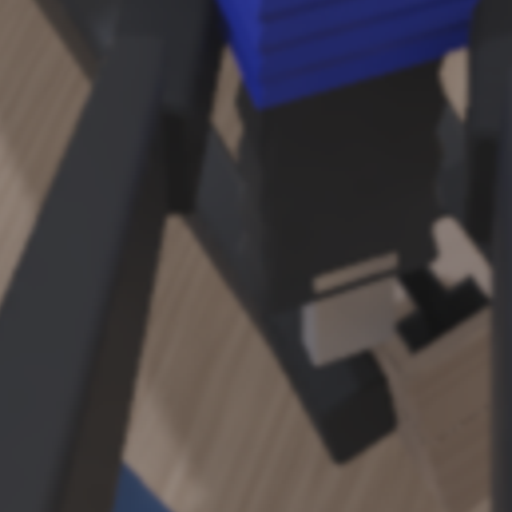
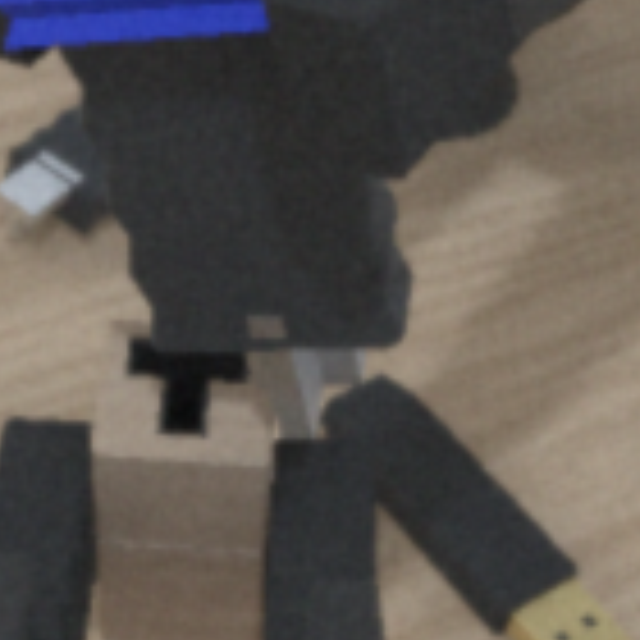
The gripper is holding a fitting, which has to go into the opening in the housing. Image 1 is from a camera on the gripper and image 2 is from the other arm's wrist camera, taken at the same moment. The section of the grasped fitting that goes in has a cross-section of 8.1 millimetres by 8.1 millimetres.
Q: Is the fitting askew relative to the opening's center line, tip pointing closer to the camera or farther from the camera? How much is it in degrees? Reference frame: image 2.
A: 3° closer
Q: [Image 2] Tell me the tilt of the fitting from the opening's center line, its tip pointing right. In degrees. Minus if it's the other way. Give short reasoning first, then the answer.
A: Tip at (306, 399)
30 mm back along its center line: (217, 72)
If it were straight, that would be at (322, 83)
The difference has a component of 105.0 px left
At about 15.72 px/mm, that's 105.0 / 15.72 = 6.7 mm
Its back end leans asin(6.7 / 30) = 13° that way, so its tip points right
Final answer: 13
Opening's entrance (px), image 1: (428, 294)
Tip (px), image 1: (338, 319)
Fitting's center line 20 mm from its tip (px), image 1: (339, 170)
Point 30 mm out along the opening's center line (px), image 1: (364, 84)
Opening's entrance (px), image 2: (186, 386)
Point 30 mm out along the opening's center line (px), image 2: (185, 77)
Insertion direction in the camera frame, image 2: [0.03, 0.80, 0.59]
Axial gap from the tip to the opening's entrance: 1.6 mm
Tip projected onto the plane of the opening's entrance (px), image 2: (305, 413)
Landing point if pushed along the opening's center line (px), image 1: (341, 329)
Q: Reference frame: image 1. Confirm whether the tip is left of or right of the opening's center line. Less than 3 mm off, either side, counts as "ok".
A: Left
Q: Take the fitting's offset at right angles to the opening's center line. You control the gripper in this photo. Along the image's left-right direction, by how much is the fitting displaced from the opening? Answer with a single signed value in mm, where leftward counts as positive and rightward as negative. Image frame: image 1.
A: +9.0 mm
